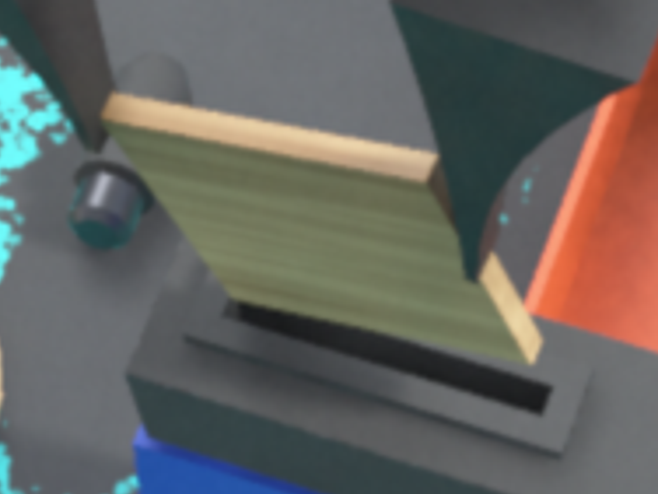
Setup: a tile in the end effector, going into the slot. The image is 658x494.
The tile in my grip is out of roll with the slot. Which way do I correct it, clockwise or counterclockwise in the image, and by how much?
Counterclockwise, by 2°.
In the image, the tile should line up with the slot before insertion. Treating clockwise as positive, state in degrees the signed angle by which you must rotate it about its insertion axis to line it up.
-2°
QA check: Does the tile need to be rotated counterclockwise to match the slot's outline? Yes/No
Yes
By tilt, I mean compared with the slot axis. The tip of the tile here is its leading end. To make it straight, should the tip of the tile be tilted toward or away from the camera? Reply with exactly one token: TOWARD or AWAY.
AWAY
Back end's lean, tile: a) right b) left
b
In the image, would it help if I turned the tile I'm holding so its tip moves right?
No
